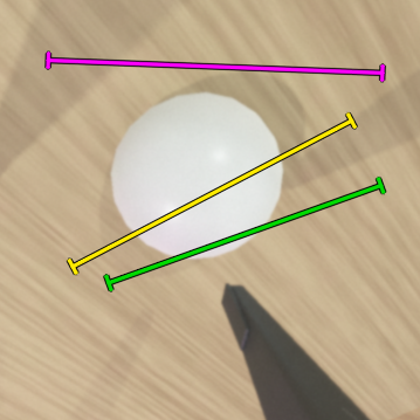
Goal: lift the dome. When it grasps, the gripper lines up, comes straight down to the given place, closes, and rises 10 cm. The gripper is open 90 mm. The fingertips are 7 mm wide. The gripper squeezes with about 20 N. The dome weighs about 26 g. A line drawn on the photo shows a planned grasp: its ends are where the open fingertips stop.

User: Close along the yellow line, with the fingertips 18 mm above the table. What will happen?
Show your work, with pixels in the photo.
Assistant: Open fingertips: (72, 266) and (351, 120)
Way in: clear.
The fingers overlap it by 10 mm from their tips.
They meet a corner or a slope.
That's too steep for friction to hold.
Answer: It slips out of the fingers as they lift.
